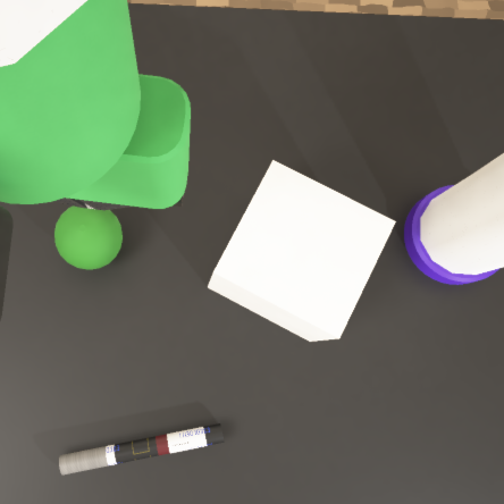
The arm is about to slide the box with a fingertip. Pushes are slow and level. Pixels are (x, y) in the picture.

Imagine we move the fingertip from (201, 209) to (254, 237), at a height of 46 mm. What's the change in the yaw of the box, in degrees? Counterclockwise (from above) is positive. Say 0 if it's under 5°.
0
